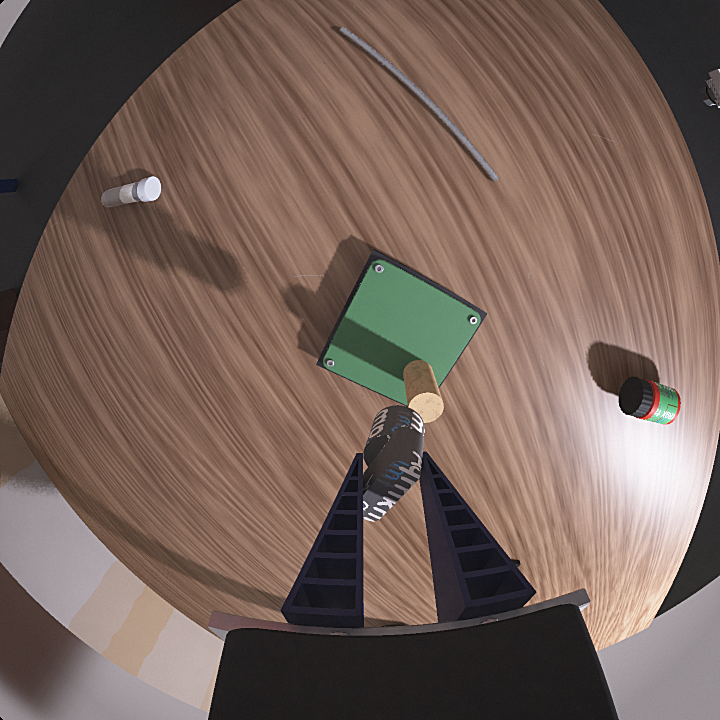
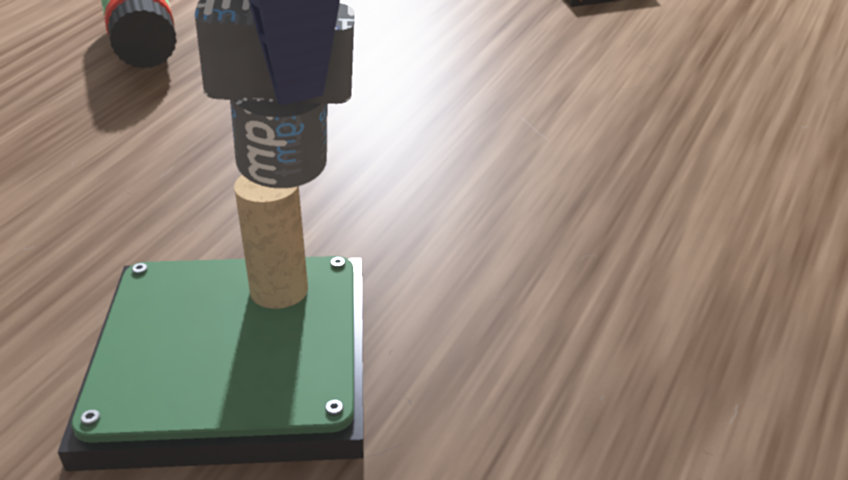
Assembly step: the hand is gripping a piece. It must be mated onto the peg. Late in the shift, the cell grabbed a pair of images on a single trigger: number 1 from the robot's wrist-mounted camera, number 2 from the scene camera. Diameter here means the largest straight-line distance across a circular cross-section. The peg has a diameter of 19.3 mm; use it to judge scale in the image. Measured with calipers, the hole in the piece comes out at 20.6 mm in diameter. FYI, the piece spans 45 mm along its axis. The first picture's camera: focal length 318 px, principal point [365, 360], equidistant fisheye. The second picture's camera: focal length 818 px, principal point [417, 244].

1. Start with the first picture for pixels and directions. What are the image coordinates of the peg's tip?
[426, 408]
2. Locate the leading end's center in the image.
[398, 426]
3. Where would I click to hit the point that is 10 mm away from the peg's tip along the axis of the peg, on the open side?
[428, 418]
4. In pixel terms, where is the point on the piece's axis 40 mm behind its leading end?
[385, 485]
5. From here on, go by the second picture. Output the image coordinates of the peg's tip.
[266, 184]
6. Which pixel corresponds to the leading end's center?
[281, 159]
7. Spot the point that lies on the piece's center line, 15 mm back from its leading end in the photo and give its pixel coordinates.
[279, 115]
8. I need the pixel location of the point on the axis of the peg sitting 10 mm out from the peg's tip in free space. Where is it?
[263, 155]
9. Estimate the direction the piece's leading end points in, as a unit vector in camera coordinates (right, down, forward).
[-0.09, 0.69, 0.71]
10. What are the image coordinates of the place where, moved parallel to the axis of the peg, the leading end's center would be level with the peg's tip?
[286, 209]
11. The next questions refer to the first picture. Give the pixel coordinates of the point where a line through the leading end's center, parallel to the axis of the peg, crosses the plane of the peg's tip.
[397, 408]
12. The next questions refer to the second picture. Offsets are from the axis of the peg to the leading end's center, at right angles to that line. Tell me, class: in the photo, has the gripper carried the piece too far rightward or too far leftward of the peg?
It has carried it too far rightward.
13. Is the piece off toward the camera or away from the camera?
toward the camera
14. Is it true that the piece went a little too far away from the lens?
No
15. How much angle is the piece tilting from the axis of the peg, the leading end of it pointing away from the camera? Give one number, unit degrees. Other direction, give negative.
+9
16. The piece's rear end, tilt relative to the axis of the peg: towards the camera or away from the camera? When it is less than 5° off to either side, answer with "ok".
towards
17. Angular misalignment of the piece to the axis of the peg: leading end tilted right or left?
left
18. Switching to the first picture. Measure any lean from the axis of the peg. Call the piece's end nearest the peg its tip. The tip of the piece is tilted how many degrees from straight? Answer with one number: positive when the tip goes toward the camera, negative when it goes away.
-2°
